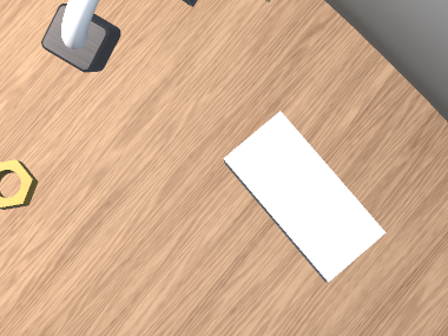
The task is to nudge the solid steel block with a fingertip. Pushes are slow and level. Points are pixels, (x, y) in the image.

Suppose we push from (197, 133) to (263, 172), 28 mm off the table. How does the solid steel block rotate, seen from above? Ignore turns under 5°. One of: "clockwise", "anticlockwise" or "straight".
straight
